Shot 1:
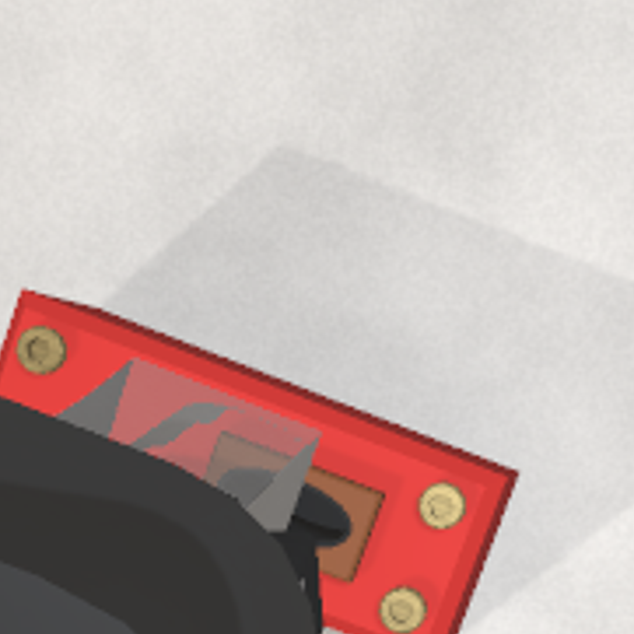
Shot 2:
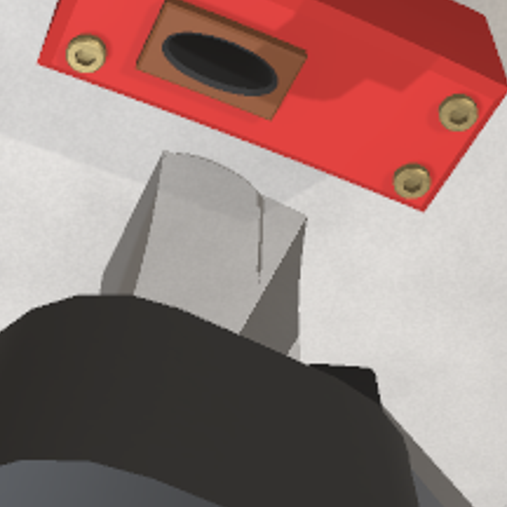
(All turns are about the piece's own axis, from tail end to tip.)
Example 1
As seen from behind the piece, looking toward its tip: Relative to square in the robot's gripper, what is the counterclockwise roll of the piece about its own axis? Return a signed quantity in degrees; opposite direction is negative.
-23

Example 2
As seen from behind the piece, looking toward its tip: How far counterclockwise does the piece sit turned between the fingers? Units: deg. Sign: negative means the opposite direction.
-23

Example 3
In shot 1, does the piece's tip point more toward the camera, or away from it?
Away

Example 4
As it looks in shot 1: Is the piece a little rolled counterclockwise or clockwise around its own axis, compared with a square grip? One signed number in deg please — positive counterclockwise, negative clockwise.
-23

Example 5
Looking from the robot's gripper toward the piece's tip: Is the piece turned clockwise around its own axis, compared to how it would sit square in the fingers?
Yes
